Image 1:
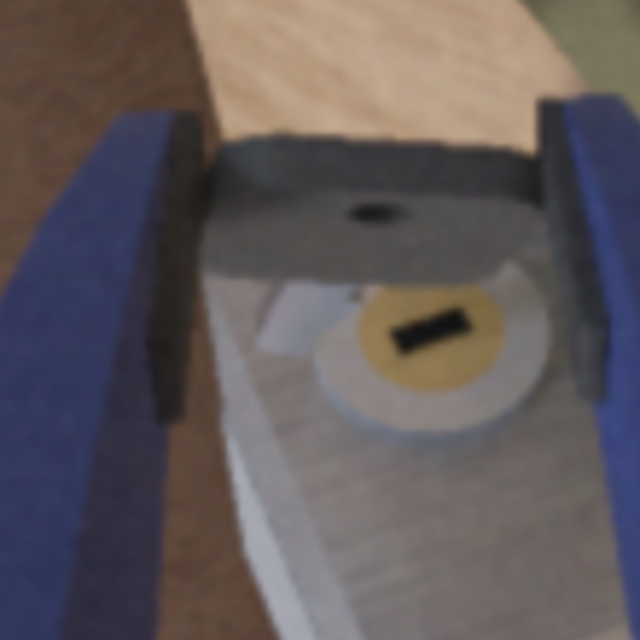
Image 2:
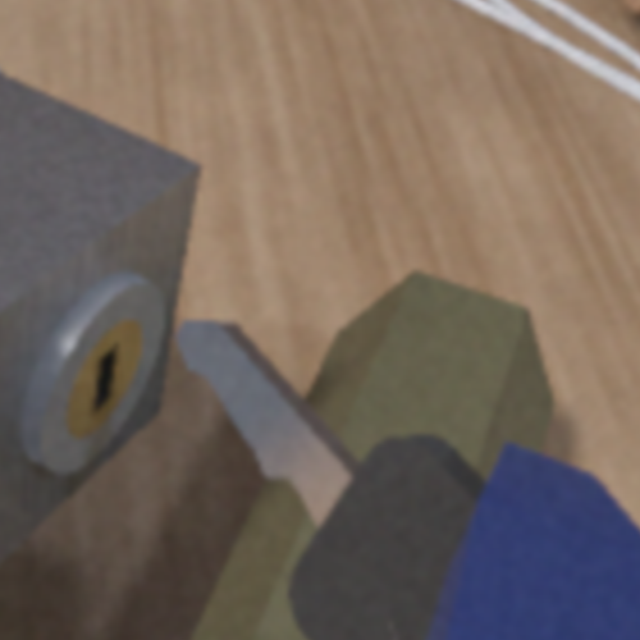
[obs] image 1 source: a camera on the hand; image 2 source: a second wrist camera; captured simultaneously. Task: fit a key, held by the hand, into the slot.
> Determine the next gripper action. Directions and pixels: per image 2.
Tilt the key's tail end 18° toward the top of the picture and 15° further from the camera, pivoting on its leading end. Twist it 19° anticlockwise, as seen from its tail end. Shift the key 7.4 mm toward the bottom of the picture and 10.7 mm further from the camera. Then push it straight in.
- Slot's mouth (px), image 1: (431, 331)
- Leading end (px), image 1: (290, 340)
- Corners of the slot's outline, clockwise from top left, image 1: (386, 330), (462, 304), (476, 331), (399, 357)
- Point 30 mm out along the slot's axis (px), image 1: (430, 85)
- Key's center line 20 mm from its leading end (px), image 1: (331, 269)
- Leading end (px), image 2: (189, 327)
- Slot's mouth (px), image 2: (104, 378)
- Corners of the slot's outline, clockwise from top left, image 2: (99, 358), (117, 342), (110, 398), (92, 414)
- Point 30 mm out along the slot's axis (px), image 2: (385, 526)
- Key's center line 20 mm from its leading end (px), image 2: (327, 487)
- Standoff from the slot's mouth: 9.3 mm
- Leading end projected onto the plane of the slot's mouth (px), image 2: (100, 282)
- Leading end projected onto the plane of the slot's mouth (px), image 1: (297, 406)
